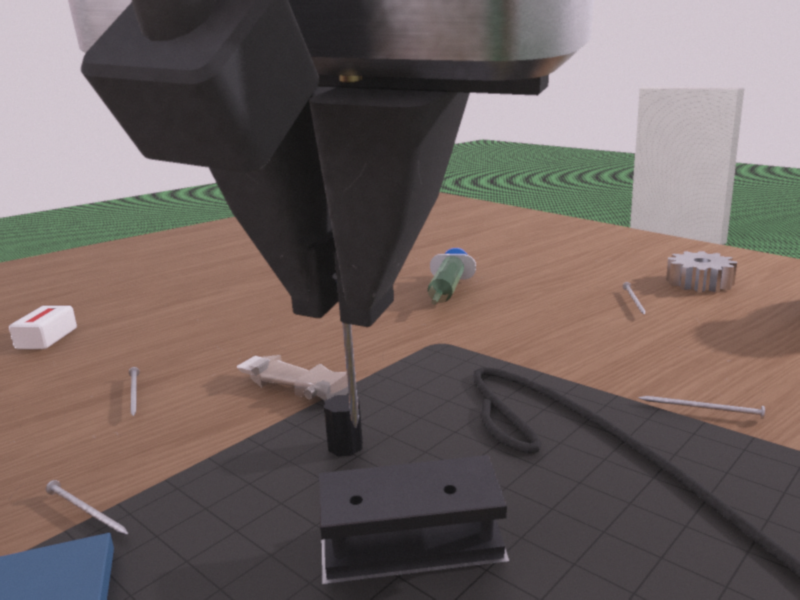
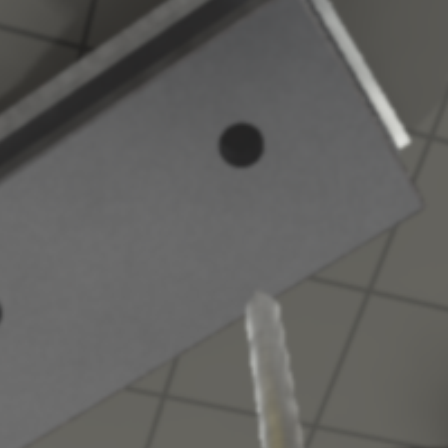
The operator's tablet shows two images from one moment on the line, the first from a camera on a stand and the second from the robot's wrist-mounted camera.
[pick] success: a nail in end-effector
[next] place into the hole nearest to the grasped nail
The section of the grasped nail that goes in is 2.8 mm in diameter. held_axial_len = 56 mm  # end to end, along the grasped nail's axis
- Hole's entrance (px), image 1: (356, 500)
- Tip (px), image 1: (355, 427)
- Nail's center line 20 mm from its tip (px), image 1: (351, 377)
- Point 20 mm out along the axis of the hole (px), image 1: (352, 454)
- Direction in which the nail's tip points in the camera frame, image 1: [0.04, 0.89, 0.45]
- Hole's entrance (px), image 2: (241, 145)
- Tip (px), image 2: (259, 291)
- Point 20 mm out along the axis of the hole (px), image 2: (250, 211)
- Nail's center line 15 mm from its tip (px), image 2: (271, 368)
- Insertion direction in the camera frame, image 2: [-0.02, -0.50, 0.87]
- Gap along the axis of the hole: 28.1 mm
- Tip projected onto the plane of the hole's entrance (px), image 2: (245, 186)
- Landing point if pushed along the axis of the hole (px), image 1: (360, 491)

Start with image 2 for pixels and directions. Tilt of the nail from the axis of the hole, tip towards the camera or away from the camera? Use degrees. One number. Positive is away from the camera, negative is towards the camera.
0

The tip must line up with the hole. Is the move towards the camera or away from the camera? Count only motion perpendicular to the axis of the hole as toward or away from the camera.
Towards
